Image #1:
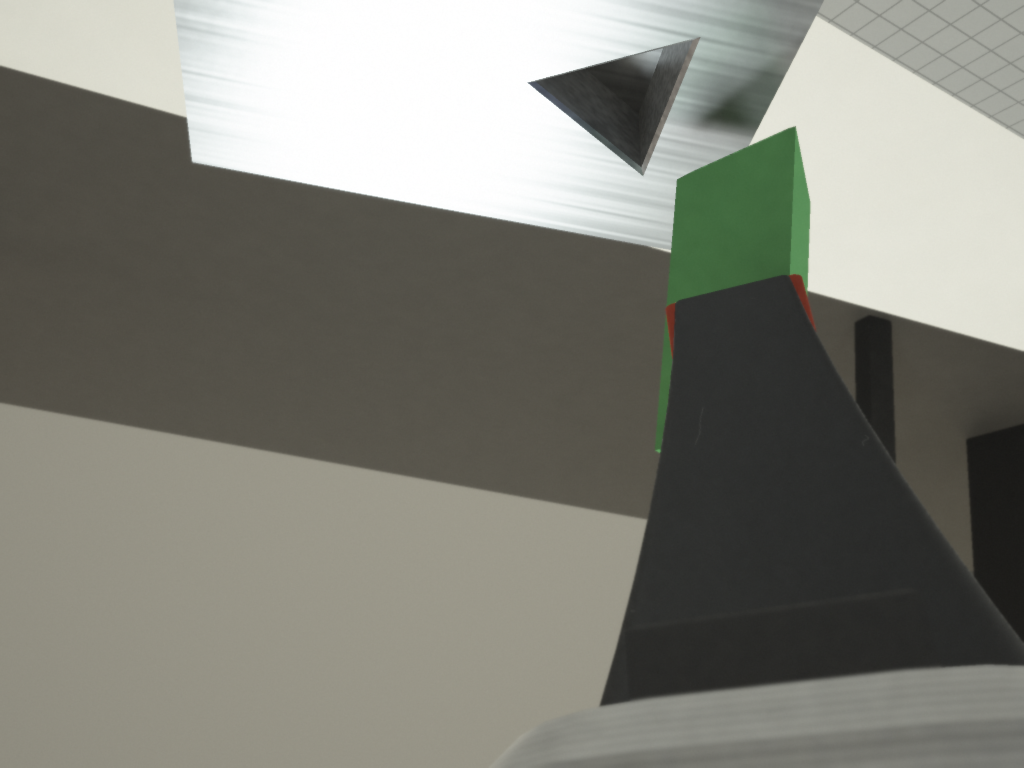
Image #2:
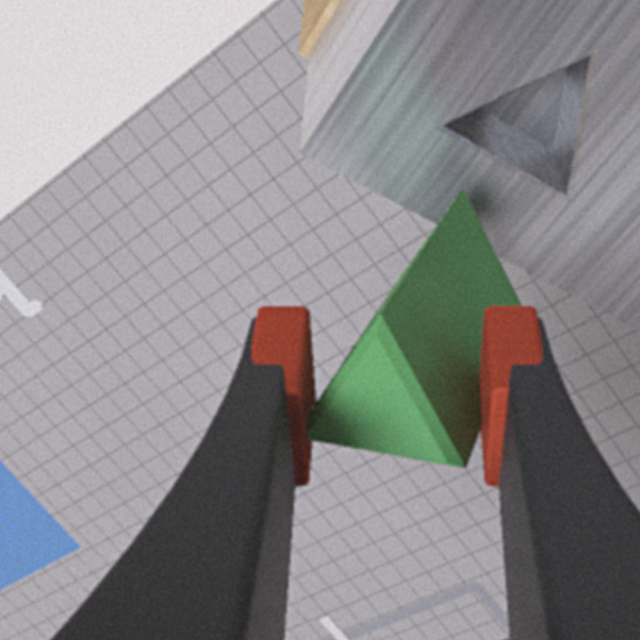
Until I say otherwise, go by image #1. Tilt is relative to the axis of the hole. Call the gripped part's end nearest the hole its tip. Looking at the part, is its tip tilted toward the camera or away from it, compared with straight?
toward

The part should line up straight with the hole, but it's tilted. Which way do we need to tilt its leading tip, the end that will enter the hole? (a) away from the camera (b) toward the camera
a

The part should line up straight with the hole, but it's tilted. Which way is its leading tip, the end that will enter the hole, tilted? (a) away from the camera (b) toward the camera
b

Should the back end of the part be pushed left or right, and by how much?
Right, 9°

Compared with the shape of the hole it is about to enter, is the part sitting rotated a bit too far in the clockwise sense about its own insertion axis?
No

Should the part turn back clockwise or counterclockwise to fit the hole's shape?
clockwise

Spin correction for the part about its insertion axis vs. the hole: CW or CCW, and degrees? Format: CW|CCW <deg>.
CW 32

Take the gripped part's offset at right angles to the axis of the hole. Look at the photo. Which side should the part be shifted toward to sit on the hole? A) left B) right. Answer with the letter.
A

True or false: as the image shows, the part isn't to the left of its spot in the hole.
True

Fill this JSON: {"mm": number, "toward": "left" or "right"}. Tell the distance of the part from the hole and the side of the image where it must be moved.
{"mm": 20, "toward": "left"}

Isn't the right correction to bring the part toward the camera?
Yes

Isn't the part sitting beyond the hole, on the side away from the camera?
Yes

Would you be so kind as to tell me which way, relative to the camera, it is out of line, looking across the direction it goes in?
Away from the camera
